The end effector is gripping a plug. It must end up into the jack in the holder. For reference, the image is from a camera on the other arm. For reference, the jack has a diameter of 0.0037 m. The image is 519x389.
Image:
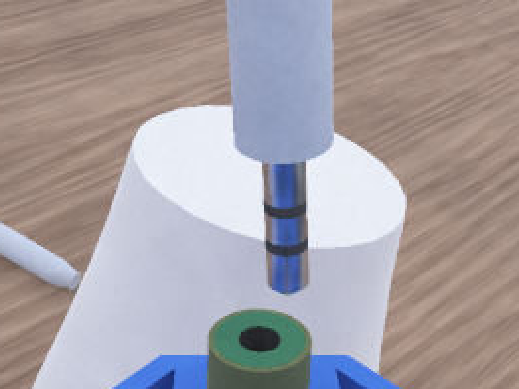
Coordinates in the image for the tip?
[288, 286]
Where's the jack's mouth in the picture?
[259, 339]
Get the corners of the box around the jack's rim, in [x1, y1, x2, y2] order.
[238, 326, 281, 352]
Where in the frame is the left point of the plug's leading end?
[273, 286]
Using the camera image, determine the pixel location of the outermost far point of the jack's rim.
[260, 326]
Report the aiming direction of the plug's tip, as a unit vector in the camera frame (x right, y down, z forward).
[0.05, 0.88, 0.47]
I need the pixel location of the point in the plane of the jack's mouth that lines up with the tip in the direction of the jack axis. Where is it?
[285, 344]
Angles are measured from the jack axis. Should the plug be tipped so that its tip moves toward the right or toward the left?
Its tip should move toward the left.
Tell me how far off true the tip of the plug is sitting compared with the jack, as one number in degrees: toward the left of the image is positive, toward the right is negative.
-4°
